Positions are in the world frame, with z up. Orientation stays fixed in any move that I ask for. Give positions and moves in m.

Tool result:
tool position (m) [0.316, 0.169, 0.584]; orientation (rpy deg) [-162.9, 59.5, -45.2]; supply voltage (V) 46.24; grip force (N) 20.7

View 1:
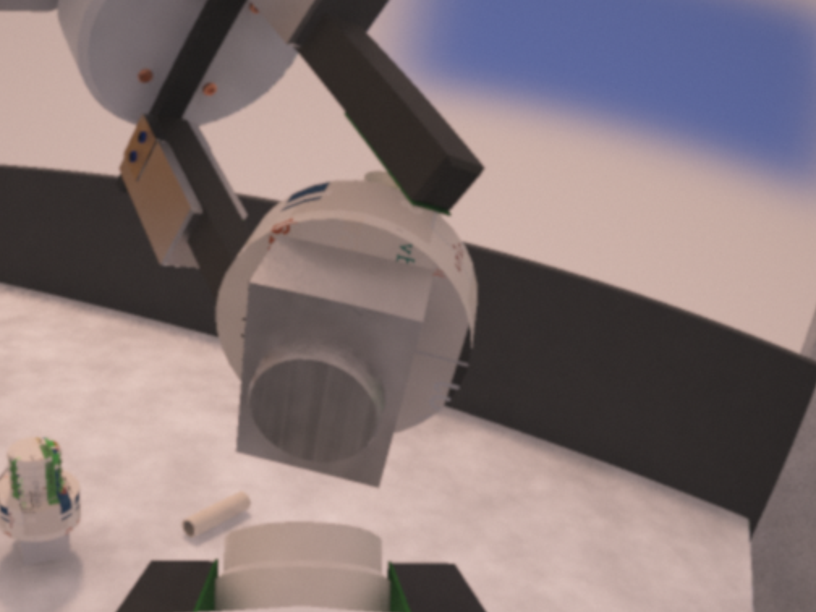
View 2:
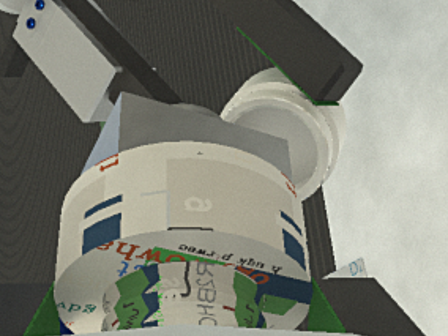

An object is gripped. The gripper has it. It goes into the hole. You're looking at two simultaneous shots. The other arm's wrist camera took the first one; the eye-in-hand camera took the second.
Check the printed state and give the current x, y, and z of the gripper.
[0.316, 0.169, 0.584]
